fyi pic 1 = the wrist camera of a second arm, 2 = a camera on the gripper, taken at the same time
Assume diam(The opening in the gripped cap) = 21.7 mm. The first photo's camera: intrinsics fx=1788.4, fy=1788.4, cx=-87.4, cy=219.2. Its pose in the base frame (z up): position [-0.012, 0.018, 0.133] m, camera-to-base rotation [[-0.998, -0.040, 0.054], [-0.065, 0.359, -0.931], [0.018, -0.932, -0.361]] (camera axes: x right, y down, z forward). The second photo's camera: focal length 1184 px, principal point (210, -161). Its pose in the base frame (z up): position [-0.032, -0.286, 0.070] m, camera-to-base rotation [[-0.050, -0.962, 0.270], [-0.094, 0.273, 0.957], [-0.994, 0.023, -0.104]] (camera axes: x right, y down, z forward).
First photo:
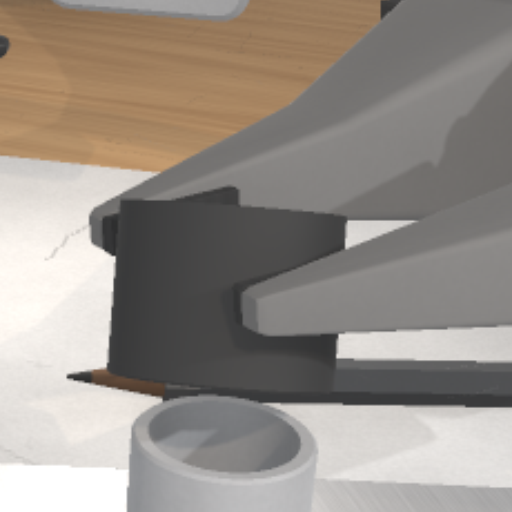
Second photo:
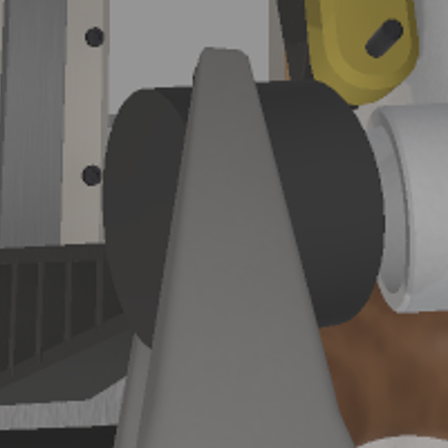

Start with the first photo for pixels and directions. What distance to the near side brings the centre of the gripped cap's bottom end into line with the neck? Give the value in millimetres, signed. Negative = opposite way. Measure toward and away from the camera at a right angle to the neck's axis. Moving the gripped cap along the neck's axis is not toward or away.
-1
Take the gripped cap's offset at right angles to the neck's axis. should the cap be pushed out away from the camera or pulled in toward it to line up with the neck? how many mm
pushed out away from the camera, 1 mm
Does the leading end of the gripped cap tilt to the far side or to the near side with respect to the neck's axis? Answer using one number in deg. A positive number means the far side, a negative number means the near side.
-21.9
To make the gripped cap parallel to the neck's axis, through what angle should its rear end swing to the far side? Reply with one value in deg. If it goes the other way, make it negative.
-21.9
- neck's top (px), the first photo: (224, 435)
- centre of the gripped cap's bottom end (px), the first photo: (218, 381)
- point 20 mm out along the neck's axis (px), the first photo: (239, 268)
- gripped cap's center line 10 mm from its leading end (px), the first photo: (225, 290)
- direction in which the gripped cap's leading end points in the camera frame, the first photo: [-0.08, 1.00, -0.01]
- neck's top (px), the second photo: (384, 207)
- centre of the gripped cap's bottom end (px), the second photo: (316, 198)
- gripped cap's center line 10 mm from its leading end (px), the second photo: (232, 208)
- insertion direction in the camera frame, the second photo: [0.99, -0.02, 0.10]
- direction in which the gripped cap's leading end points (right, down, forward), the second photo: [0.89, 0.04, 0.46]
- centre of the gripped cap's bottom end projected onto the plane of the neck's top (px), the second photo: (381, 195)
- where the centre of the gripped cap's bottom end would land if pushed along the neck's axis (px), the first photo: (213, 437)
